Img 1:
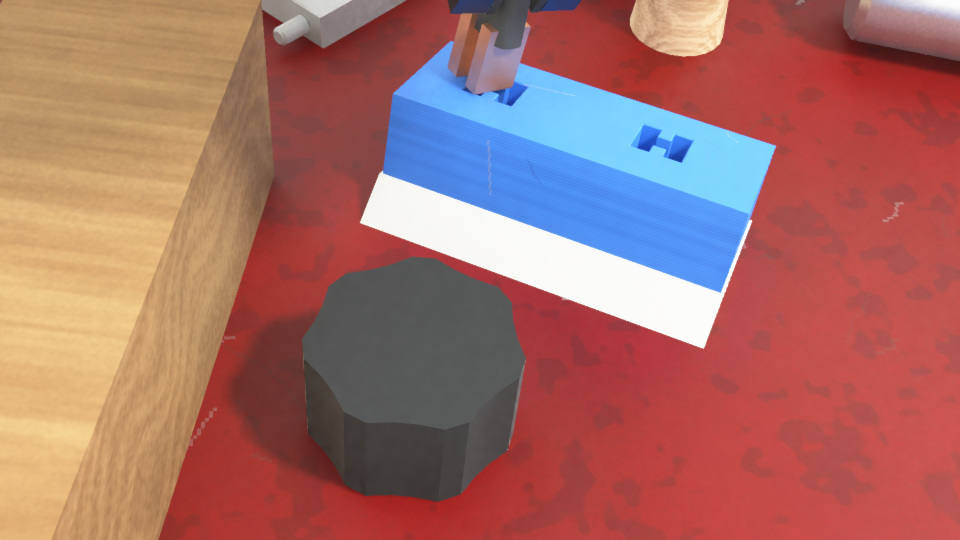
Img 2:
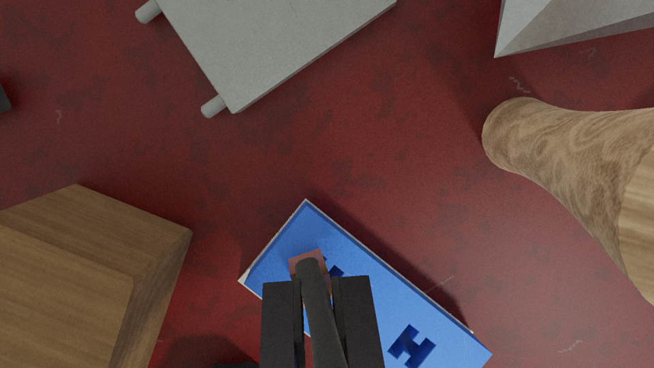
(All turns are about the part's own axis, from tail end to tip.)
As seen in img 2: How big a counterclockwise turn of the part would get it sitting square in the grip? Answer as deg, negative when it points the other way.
-15.0
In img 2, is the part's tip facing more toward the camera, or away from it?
away
